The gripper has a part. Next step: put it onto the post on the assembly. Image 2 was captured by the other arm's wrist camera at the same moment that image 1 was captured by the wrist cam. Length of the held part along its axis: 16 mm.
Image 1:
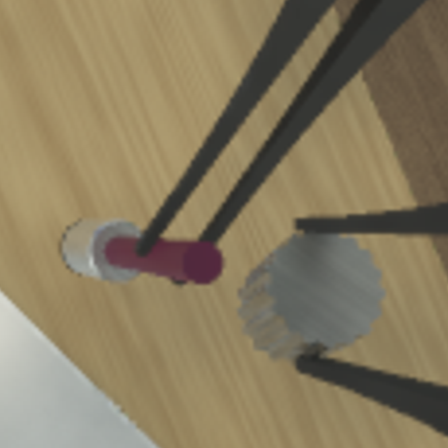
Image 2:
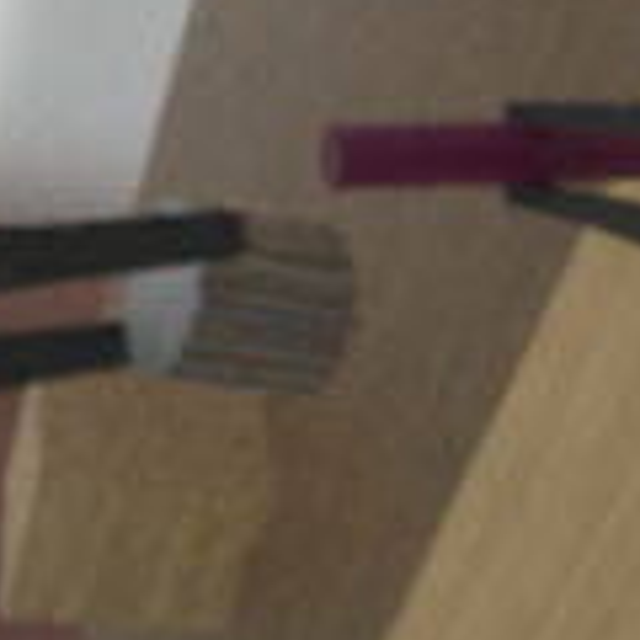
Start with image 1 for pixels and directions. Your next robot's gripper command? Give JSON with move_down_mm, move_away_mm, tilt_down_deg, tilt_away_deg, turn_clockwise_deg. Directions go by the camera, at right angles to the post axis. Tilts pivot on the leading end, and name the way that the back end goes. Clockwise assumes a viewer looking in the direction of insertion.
{"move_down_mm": -4.6, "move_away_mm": -14.4, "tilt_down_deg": 15, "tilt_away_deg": 7, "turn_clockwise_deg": 0}
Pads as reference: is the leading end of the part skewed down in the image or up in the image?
down
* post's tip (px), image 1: (203, 262)
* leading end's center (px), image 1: (290, 309)
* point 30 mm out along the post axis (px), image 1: (275, 272)
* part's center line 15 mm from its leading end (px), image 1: (323, 288)
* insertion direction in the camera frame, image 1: [-0.22, 0.01, 0.97]
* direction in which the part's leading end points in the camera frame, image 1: [-0.15, 0.29, 0.95]
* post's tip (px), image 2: (330, 157)
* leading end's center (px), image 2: (312, 311)
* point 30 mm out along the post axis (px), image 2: (29, 164)
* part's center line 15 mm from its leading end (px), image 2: (174, 288)
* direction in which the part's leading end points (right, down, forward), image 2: [0.88, 0.22, 0.42]
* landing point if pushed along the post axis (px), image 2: (337, 310)
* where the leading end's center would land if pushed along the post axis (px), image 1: (283, 307)
